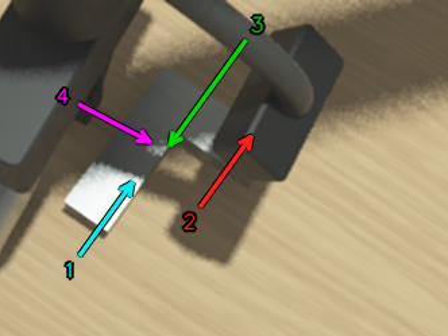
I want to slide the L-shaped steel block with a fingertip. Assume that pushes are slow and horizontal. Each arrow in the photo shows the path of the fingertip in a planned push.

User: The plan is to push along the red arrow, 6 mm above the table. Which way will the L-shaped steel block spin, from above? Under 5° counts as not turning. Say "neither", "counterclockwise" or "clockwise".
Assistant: counterclockwise
